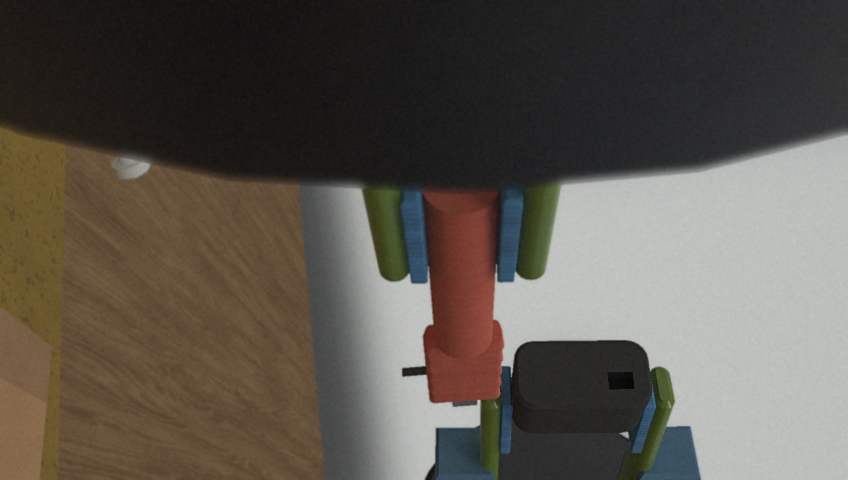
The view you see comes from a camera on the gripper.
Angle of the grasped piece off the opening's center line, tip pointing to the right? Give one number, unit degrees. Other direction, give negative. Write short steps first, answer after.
Tip at (464, 398)
50 mm back along its center line: (462, 273)
If it were straight, that would be at (462, 273)
The difference has a component of 0.0 px to the right
At about 7.02 px/mm, that's 0.0 / 7.02 = 0.0 mm
Its rear end leans asin(0.0 / 50) = 0° that way
Final answer: 0

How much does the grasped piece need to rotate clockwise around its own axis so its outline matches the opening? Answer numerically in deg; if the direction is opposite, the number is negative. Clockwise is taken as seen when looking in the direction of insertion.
4

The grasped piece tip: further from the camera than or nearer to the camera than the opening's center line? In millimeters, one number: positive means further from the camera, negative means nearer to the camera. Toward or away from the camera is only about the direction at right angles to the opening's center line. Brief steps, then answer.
Tip at (464, 398), opening at (620, 380)
Gap along the axis ≈ 10.1 mm
Pushed straight in, it lands at (464, 415)
Its miss has a component of 69.9 px nearer to the camera
Scale that way ≈ 4.66 px/mm
Offset = 69.9 / 4.66 = 15.0 mm
Final answer: -15.0
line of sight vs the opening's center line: 24°
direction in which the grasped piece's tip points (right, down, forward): [0.05, 0.51, 0.86]
